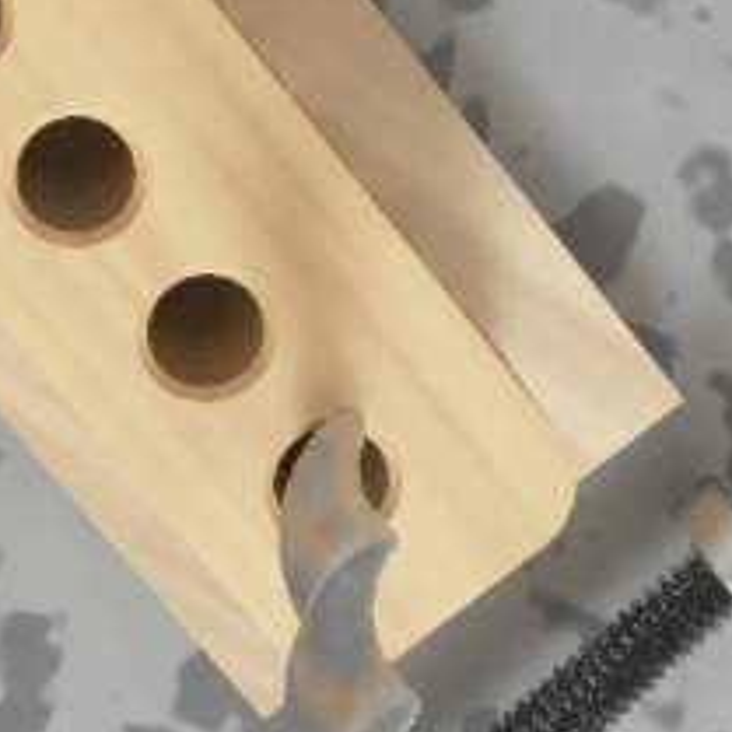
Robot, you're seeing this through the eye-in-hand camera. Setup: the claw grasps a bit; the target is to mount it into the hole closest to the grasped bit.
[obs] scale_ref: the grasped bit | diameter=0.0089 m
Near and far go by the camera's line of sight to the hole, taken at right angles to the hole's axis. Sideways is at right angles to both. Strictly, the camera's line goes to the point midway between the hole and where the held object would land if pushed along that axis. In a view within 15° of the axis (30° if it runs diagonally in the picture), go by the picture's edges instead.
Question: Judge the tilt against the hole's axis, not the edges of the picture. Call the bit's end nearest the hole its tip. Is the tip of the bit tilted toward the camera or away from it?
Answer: toward
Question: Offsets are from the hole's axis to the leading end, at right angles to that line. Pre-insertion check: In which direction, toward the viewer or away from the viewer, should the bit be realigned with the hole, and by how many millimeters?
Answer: Away from the viewer, 2.7 mm
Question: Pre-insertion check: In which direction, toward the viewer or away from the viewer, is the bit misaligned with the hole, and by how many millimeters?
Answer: Toward the viewer, 2.7 mm
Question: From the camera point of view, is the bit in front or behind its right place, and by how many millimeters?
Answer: In front, 2.7 mm
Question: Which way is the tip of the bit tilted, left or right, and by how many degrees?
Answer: Right, 9 degrees
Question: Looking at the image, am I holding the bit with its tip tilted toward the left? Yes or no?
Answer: No
